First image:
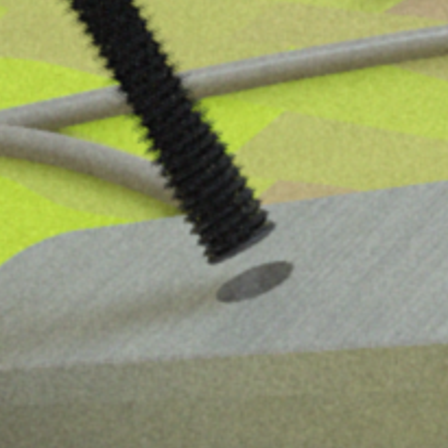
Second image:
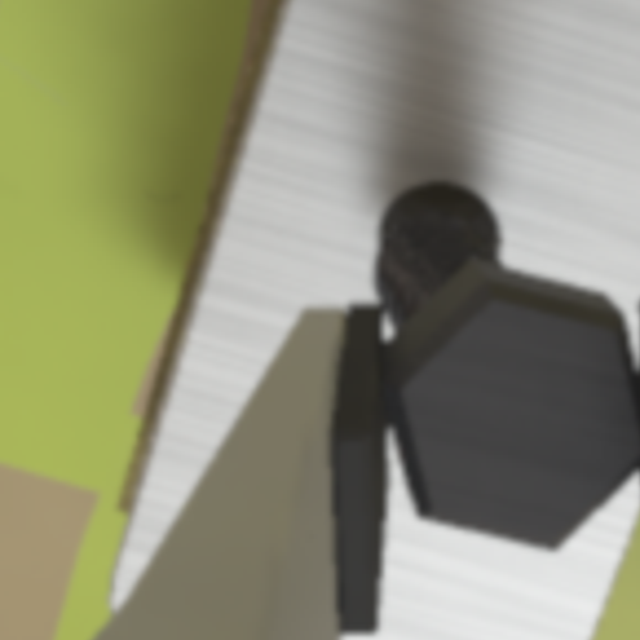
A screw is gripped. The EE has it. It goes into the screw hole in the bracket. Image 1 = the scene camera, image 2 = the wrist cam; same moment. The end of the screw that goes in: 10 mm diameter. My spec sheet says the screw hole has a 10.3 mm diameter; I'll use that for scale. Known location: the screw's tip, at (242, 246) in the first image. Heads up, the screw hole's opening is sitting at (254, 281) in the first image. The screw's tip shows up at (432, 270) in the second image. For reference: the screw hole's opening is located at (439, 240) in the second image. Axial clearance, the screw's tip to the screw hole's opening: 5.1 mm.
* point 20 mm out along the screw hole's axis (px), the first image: (193, 137)
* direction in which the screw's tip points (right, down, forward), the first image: [0.50, 0.85, 0.16]
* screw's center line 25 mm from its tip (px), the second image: (469, 331)
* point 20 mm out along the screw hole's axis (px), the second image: (435, 333)
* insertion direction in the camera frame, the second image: [0.00, -0.36, 0.93]
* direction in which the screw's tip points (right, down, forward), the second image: [-0.13, -0.17, 0.98]
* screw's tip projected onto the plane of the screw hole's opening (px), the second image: (433, 248)
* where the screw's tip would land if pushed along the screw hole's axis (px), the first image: (258, 282)
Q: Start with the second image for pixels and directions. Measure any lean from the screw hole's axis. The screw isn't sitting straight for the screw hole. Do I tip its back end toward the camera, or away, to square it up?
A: Away
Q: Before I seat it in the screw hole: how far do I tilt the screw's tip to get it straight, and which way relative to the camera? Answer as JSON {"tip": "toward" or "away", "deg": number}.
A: {"tip": "toward", "deg": 11}
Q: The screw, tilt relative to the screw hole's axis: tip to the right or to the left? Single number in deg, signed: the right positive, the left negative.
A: -7
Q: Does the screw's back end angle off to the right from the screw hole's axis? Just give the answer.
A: yes
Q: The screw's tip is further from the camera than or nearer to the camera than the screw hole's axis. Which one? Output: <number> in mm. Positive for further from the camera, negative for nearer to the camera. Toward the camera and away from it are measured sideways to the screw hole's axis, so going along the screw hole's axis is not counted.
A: 0.7
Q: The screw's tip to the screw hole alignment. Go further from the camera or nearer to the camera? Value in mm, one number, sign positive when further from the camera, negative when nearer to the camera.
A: -0.7
